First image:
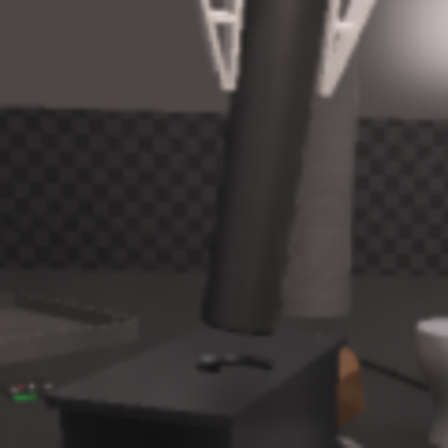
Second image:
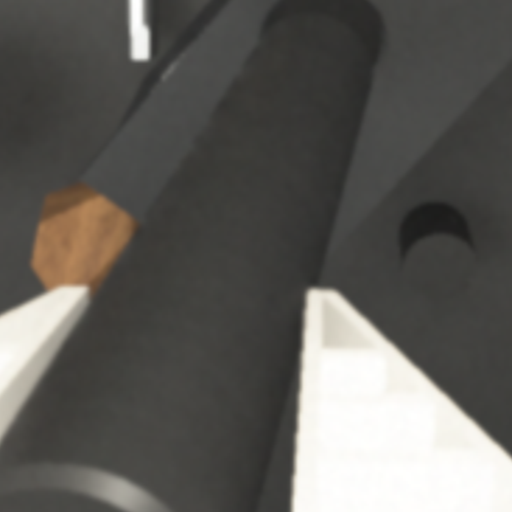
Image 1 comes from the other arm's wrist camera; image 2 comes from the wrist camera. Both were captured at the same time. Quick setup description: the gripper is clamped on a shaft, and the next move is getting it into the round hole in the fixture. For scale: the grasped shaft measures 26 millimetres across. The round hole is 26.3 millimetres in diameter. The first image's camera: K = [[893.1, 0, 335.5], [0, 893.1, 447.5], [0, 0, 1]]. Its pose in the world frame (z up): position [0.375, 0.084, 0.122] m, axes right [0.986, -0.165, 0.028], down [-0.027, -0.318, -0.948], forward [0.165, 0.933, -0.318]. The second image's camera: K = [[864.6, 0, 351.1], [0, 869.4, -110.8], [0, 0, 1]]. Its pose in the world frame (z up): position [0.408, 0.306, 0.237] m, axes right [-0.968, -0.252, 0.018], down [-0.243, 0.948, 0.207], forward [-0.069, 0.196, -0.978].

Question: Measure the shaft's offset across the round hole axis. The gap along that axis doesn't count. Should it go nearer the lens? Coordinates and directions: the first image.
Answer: Yes

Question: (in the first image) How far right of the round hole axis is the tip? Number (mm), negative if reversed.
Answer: 1.8

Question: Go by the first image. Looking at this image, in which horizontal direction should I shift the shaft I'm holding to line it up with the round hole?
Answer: To the left.

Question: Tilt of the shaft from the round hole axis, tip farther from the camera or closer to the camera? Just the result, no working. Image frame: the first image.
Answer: Closer

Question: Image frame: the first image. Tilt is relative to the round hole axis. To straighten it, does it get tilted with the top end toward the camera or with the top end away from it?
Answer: Top toward

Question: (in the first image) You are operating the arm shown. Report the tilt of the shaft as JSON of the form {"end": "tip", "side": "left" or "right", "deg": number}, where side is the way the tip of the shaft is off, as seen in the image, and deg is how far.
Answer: {"end": "tip", "side": "left", "deg": 9}

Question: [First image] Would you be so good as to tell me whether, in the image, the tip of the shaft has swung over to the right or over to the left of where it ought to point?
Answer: It has swung 9° over to the left.
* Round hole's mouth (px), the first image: [233, 364]
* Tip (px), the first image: [238, 327]
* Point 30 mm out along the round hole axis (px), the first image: [232, 274]
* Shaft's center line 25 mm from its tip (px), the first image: [249, 252]
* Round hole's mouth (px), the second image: [323, 44]
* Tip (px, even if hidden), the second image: [313, 68]
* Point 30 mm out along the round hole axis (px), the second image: [321, 104]
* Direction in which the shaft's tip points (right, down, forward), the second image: [0.14, -0.20, 0.97]
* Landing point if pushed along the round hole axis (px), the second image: [314, 46]
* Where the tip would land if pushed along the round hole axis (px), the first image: [239, 363]
